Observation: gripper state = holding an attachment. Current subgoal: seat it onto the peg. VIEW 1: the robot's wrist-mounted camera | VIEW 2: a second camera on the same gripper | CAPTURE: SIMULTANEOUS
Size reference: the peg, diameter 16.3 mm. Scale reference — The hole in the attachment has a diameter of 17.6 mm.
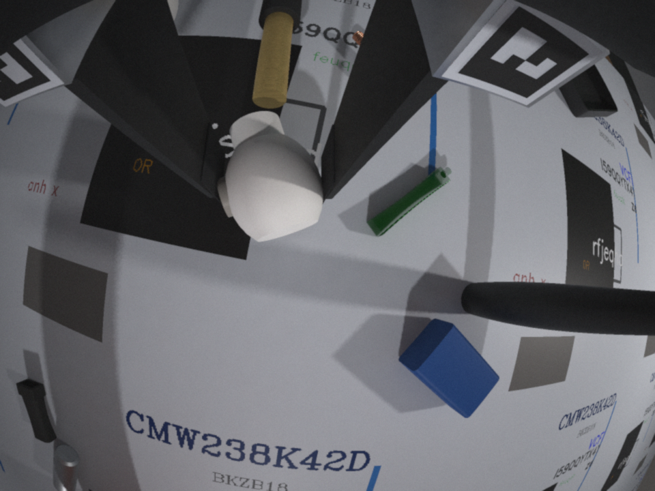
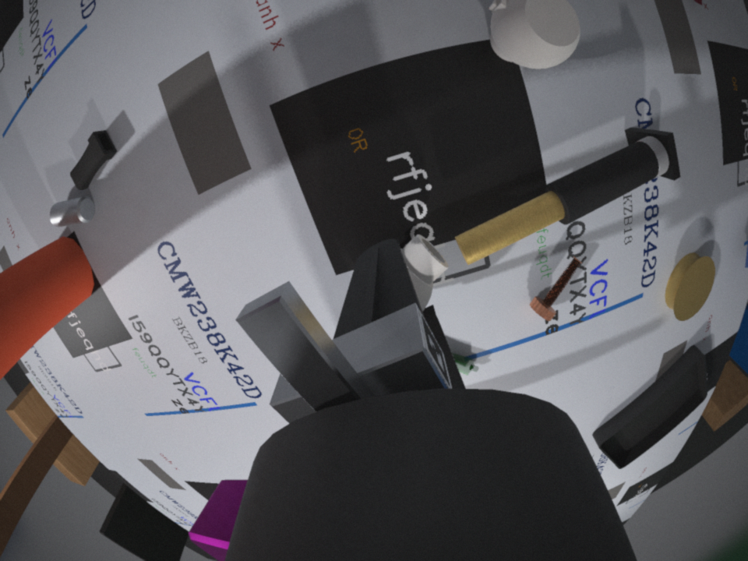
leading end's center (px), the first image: (254, 125)
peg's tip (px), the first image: (269, 99)
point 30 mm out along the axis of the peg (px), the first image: (264, 155)
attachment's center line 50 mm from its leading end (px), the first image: (285, 225)
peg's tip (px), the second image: (461, 251)
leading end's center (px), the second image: (433, 250)
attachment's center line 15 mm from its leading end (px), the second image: (413, 269)
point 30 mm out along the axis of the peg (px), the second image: (410, 275)
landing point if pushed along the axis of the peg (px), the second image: (456, 239)
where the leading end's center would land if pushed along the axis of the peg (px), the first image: (256, 102)
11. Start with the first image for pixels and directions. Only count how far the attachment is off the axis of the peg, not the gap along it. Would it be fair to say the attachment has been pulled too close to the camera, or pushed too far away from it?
pushed
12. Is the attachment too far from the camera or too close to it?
Too far from the camera, by 3 mm.
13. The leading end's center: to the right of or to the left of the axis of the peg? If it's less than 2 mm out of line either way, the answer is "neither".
left
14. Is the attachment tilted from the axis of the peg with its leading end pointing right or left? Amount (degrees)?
left, 19 degrees
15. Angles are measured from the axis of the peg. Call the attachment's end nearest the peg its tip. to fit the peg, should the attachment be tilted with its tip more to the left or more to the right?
right
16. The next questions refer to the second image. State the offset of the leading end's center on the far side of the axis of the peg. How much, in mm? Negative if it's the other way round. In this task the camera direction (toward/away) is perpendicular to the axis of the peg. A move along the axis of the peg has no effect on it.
0
